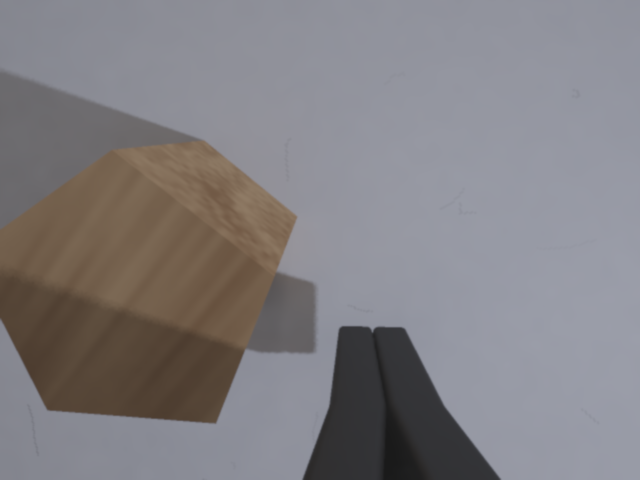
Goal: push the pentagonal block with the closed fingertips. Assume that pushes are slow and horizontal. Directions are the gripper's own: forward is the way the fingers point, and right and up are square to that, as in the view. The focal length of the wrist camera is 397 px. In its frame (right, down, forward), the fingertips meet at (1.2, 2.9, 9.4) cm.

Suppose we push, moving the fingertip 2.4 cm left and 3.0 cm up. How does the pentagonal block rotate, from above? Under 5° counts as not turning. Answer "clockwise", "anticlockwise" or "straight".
anticlockwise

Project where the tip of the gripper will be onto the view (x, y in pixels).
(267, 238)

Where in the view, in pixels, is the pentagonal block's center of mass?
(174, 265)
